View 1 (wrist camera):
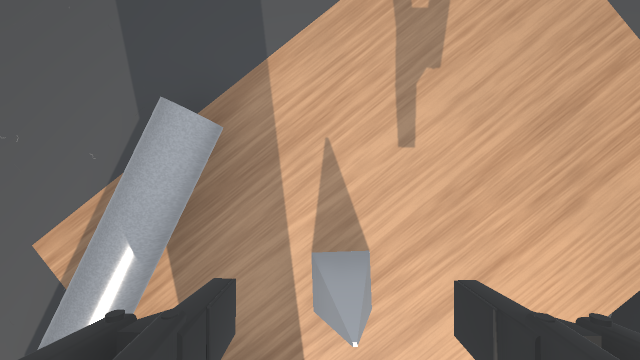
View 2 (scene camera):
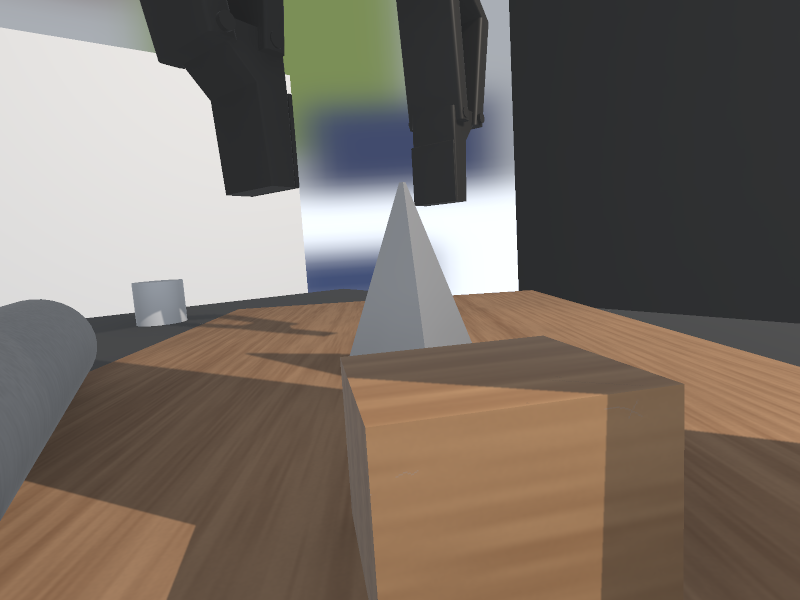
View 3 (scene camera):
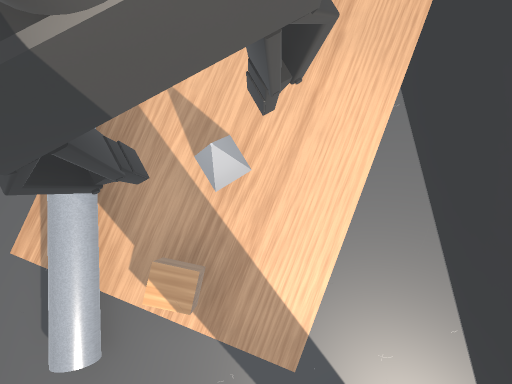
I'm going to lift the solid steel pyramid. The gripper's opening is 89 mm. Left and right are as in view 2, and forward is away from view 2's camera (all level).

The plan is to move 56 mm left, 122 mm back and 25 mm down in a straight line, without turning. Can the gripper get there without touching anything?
No.
